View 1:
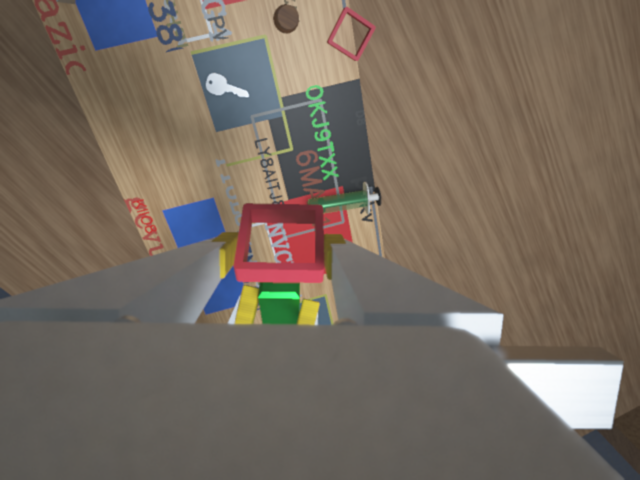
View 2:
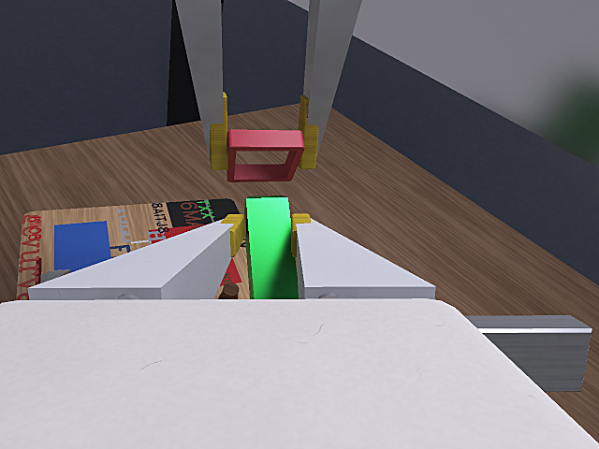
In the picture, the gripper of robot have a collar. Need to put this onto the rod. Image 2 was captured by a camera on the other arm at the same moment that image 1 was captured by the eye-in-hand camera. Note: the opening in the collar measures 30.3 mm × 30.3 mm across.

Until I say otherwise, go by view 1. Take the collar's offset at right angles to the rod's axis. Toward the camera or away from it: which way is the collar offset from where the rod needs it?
Away
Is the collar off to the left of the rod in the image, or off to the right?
It's off to the right.
